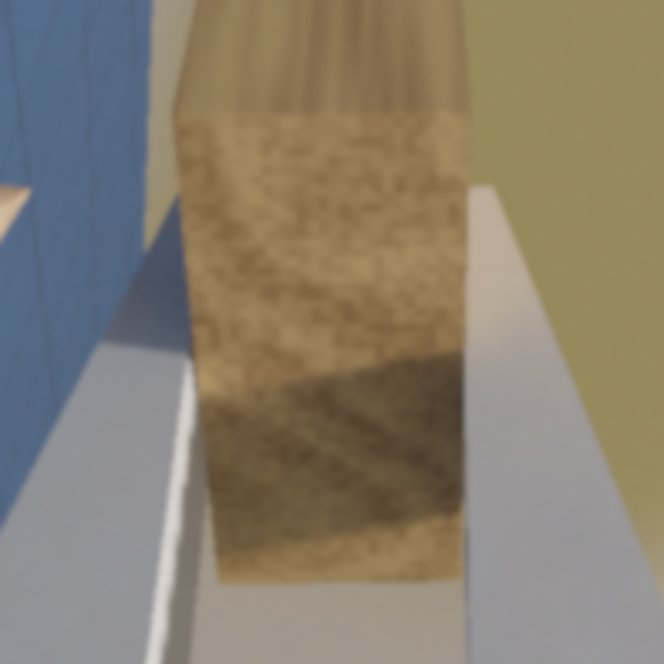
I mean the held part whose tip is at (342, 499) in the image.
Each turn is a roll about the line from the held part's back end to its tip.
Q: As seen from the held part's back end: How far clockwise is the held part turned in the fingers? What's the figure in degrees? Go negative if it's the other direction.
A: -1
